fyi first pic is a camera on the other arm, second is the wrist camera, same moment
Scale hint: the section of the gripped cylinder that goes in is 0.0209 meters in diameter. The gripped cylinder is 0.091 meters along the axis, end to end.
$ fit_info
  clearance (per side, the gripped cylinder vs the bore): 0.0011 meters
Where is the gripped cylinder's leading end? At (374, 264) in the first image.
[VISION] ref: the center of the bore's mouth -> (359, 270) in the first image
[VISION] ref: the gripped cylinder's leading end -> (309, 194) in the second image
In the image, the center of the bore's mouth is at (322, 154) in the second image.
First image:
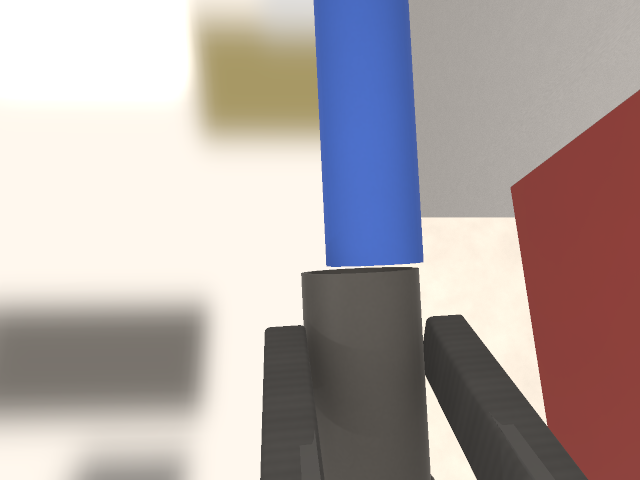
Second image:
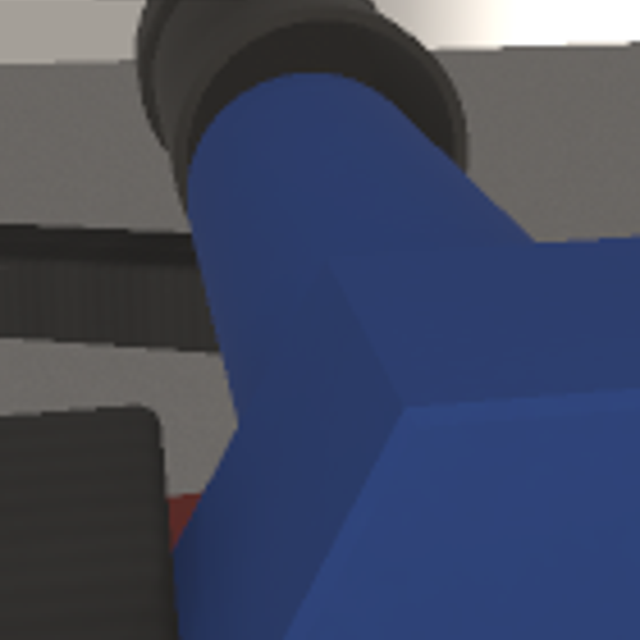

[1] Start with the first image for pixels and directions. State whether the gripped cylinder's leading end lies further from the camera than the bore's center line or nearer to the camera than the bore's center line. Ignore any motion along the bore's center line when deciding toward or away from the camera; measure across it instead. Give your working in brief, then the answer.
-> The first image: tip at (374, 264), bore at (359, 270)
The second image: tip at (309, 194), bore at (322, 154)
Let g be the gap along the axis, d the offset away from the first image's camera, and s the offset to the right in the first image
s ≈ 3.4 mm
In the first image it looks 1.2 mm out along the axis: 1.0 g + 0.05 d = 1.2
In the second image it looks -2.8 mm across the axis (right is positive): 0.72 d - 0.7 s = -2.8
Solving: g = 1.2 mm, d = -0.6 mm
=> nearer
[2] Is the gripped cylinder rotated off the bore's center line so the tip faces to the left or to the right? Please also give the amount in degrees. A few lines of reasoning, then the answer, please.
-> Tip at (374, 264)
50 mm back along its center line: (362, 39)
If it were straight, that would be at (362, 39)
The difference has a component of 0.0 px to the left
At about 4.53 px/mm, that's 0.0 / 4.53 = 0.0 mm
Its tail end leans asin(0.0 / 50) = 0° that way
=> 0°
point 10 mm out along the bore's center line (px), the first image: (356, 225)
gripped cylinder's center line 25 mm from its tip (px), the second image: (353, 271)
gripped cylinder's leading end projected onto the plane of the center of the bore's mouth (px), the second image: (307, 191)
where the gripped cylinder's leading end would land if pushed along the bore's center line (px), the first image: (374, 269)
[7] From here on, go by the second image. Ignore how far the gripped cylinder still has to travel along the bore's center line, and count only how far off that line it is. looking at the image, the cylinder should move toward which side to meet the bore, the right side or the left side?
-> the right side
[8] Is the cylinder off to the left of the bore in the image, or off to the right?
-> It's off to the left.
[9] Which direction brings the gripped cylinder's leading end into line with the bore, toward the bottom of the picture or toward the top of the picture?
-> up
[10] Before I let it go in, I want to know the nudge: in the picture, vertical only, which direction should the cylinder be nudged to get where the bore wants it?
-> Up
